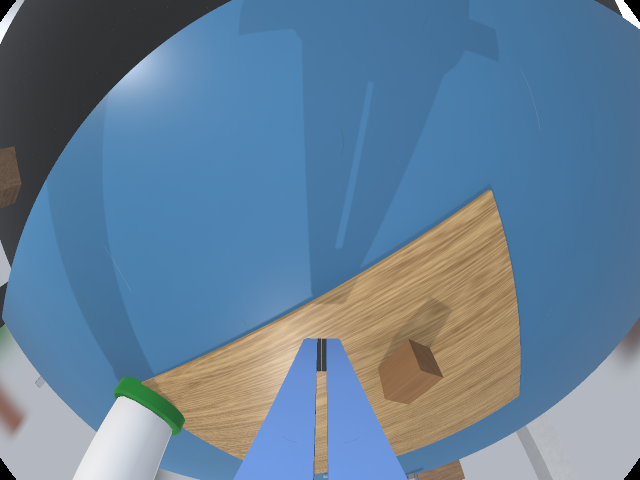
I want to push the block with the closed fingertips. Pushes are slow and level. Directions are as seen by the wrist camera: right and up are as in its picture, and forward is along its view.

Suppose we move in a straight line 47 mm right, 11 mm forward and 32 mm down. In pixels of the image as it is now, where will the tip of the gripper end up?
(396, 375)

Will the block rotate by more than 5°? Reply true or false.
true

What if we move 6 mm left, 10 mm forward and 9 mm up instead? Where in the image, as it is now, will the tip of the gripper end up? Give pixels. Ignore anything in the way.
(311, 319)

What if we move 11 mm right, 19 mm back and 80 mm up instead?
(348, 175)
